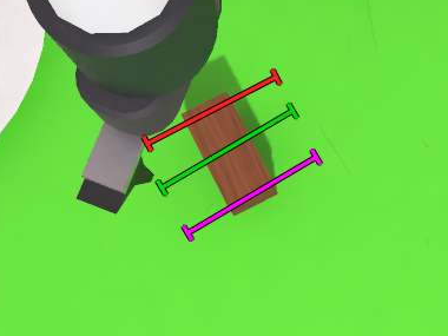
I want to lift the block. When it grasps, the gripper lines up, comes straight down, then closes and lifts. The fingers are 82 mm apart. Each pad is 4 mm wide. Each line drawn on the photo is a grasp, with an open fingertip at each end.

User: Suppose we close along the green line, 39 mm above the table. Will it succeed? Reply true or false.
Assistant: false
